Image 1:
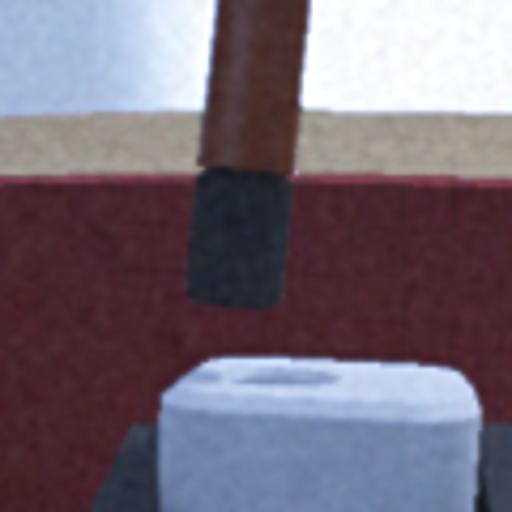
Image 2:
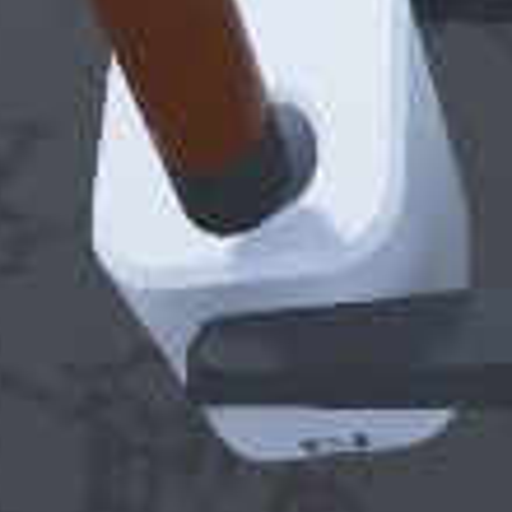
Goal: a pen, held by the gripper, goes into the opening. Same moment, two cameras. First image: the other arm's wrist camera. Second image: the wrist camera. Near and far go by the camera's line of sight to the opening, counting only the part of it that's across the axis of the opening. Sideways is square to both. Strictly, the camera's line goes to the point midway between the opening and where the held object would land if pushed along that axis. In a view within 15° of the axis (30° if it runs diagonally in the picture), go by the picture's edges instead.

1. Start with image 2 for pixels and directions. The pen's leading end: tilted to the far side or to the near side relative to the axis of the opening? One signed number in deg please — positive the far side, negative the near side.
-3
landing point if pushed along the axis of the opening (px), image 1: (230,373)
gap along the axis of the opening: 7.0 mm

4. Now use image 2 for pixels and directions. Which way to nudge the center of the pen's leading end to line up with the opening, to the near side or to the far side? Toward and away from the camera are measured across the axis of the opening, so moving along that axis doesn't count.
far side
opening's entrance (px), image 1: (277,376)
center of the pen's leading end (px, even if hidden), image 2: (237,183)
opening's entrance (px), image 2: (258,155)

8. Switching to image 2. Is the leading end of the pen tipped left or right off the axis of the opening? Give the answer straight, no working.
left
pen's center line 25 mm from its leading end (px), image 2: (184,48)
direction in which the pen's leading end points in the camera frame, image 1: [-0.10, 0.97, 0.21]
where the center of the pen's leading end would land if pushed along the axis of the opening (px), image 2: (251,210)
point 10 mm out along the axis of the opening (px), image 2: (238,114)
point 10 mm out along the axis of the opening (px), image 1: (280,277)
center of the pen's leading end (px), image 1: (232,304)
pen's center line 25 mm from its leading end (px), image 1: (257,57)

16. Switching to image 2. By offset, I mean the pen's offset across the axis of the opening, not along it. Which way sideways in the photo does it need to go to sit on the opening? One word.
right
